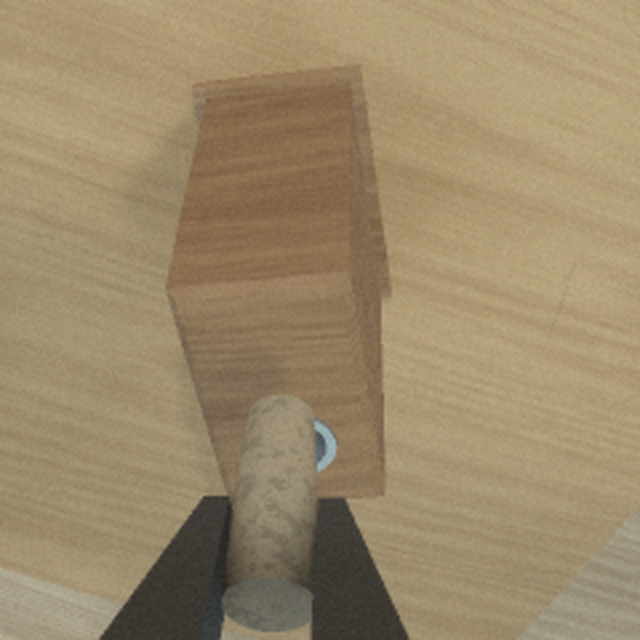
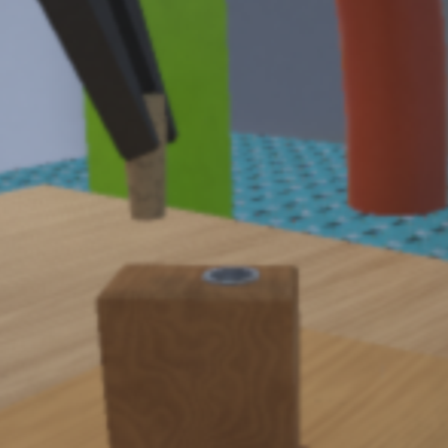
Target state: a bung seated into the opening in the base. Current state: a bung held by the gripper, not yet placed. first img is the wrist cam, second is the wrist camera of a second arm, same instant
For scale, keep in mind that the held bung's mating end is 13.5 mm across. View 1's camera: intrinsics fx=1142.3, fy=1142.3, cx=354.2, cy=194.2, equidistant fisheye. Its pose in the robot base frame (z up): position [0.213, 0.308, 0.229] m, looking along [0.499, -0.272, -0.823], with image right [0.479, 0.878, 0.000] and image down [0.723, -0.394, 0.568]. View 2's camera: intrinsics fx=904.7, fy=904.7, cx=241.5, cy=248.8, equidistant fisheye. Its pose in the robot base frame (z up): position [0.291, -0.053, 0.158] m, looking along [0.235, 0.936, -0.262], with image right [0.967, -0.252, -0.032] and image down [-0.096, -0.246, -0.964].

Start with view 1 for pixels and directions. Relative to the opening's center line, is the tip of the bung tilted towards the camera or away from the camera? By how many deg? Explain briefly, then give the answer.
Tip at (281, 418)
30 mm back along its center line: (272, 557)
If it were straight, that would be at (272, 557)
The difference has a component of 0.0 px towards the camera
At about 3.89 px/mm, that's 0.0 / 3.89 = 0.0 mm
Its rear end leans asin(0.0 / 30) = 0° that way
Final answer: 0°
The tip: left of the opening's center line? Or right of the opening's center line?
Left
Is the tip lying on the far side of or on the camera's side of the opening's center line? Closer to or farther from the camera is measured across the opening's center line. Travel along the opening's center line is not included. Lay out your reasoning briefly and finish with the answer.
View 1: tip at (281, 418), opening at (291, 446)
View 2: tip at (148, 216), opening at (231, 274)
Let g be the gap along the axis, d the offset away from view 1's camera, and s the offset to the right in view 1
s ≈ -2.1 mm
In view 1 it looks -4.8 mm out along the axis: 0.74 g + 0.68 d = -4.8
In view 2 it looks 19.6 mm out along the axis: 0.96 g - 0.1 d + 0.27 s = 19.6
Solving: g = 18.2 mm, d = -26.9 mm
Final answer: Camera's side
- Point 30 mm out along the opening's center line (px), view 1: (284, 567)
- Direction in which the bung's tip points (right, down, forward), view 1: [0.00, -0.57, 0.82]
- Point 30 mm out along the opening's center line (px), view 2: (227, 182)
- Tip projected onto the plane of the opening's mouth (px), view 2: (151, 270)
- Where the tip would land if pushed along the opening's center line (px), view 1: (286, 346)
